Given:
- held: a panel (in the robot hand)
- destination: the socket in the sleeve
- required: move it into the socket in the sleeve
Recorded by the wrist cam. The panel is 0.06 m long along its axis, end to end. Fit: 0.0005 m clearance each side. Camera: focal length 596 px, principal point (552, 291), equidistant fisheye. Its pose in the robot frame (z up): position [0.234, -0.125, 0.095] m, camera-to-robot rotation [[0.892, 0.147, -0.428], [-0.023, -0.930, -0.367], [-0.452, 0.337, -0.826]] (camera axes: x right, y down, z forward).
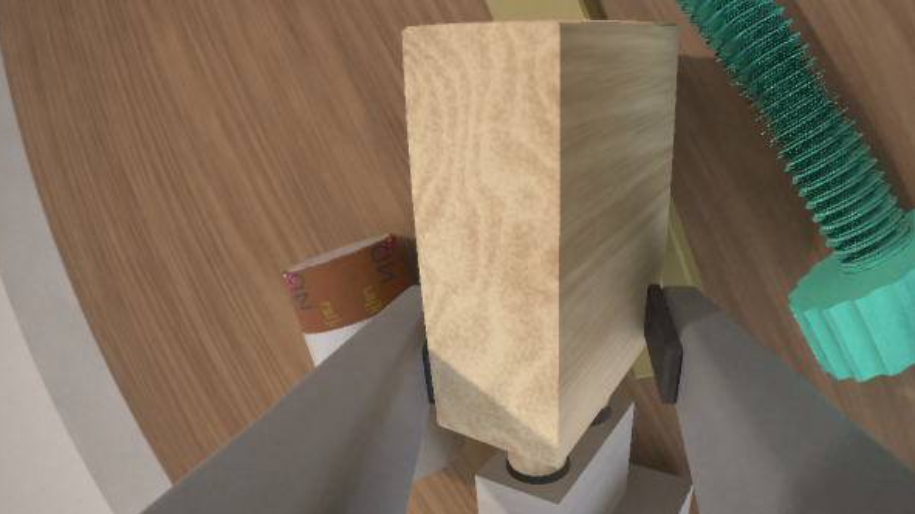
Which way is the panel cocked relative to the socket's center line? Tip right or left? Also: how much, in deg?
0 degrees
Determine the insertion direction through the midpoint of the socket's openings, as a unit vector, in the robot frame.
[-0.03, -1.00, 0.00]
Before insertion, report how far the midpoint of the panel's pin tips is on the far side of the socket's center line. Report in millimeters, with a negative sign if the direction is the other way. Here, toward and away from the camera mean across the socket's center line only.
-0.1
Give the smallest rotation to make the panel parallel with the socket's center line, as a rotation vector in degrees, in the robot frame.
[-4, 0, 1]
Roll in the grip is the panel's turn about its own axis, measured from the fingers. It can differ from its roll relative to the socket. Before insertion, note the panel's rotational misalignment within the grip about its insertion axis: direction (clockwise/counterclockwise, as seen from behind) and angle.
Clockwise, 27°
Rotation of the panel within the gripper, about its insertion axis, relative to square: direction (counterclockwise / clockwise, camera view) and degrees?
clockwise, 27°
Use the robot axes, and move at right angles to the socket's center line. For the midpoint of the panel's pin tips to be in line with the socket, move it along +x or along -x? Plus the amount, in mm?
0.0 mm
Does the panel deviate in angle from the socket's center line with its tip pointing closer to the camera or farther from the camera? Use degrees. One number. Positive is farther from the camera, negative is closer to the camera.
4
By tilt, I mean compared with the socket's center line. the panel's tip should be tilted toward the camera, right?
yes
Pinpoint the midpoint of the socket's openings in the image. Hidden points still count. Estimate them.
(562, 435)
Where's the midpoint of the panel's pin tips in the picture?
(561, 428)
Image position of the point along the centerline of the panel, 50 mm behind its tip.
(564, 98)
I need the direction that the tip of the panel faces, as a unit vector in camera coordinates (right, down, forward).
[0.00, 0.90, 0.45]
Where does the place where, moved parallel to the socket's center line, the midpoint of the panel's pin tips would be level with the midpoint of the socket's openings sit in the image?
(561, 435)
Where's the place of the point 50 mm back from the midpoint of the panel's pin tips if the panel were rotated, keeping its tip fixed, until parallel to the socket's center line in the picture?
(566, 95)
